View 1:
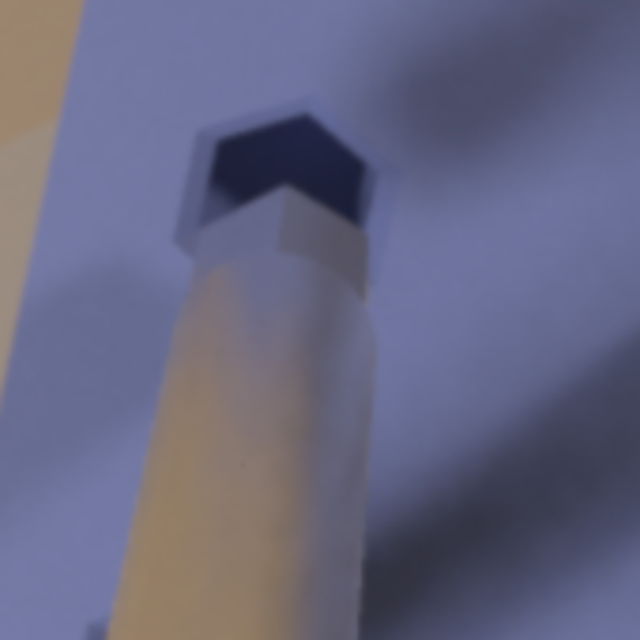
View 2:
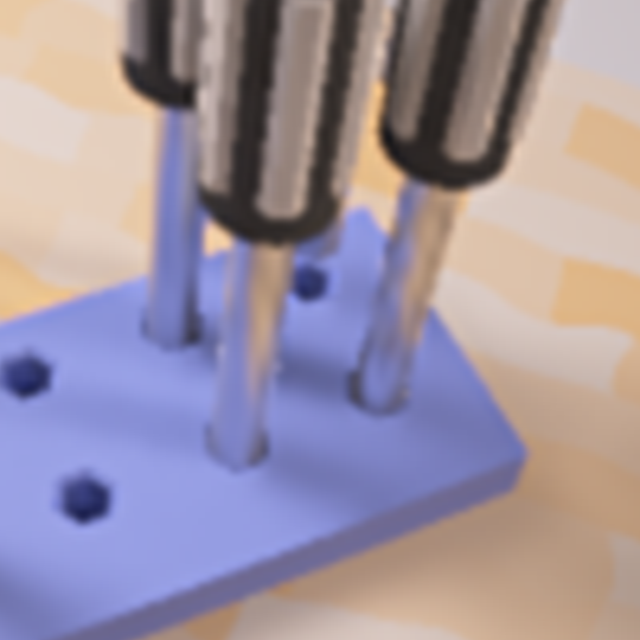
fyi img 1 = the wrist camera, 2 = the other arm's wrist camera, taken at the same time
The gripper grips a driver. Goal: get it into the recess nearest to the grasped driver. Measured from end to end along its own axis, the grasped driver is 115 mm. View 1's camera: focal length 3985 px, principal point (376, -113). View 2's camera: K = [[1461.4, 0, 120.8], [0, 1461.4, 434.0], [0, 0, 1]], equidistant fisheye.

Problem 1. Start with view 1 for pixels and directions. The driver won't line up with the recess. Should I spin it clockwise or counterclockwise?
Spin it 11° clockwise.
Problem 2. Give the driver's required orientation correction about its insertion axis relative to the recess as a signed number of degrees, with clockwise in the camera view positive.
11°
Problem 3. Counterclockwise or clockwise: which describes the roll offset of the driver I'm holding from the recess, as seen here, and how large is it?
Counterclockwise, 11°.
